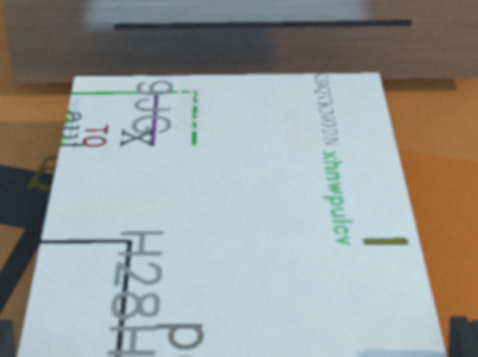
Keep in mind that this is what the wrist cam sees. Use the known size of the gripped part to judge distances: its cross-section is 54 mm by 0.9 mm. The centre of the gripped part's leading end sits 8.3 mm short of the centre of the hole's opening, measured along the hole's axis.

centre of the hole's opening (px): (262,24)
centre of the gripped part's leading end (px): (226,76)
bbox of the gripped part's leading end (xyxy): [82, 72, 370, 80]
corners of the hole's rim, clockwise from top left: (118,23), (407,19), (406,26), (118,29)
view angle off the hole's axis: 33°
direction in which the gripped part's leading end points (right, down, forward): [0.01, -0.47, 0.88]
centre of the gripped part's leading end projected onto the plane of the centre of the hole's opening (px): (226,50)

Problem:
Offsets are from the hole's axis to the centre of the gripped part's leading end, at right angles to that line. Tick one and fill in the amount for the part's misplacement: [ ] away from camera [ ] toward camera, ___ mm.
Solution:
Away from camera, 5 mm

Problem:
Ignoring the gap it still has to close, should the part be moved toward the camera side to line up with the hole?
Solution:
Yes
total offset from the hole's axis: 0.009 m
